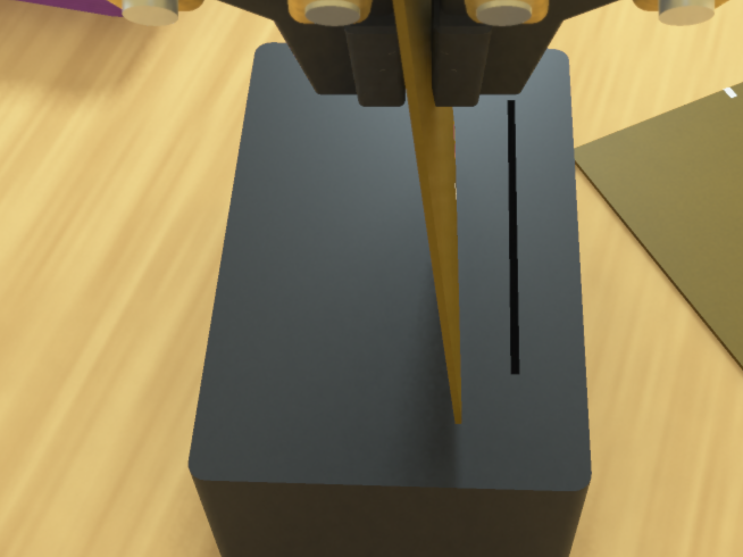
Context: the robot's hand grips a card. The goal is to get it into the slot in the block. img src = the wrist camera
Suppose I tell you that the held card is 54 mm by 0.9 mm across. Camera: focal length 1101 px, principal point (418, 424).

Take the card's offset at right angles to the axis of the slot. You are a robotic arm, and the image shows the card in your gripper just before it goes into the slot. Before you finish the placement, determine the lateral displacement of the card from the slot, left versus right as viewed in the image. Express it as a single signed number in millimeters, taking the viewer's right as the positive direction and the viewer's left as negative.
-8.1 mm
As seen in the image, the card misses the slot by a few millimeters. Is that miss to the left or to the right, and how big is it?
To the left, 8.1 mm
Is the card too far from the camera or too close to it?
Too close to the camera, by 11.6 mm.
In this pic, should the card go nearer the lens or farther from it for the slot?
Farther
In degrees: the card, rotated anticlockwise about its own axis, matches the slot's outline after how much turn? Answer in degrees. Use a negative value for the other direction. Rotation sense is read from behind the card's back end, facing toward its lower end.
-2
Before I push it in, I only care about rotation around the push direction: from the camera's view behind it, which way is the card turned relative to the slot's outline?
Counterclockwise
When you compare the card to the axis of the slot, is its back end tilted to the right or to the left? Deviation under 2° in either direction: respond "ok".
Left
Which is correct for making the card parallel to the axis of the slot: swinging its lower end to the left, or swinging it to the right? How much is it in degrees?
Left, 6°
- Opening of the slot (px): (513, 225)
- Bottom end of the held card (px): (455, 264)
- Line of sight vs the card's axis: 40°
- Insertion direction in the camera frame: [0.00, 0.52, 0.86]
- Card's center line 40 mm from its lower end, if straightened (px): (465, 36)
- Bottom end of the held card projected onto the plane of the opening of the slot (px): (454, 281)
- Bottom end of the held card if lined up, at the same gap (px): (515, 207)
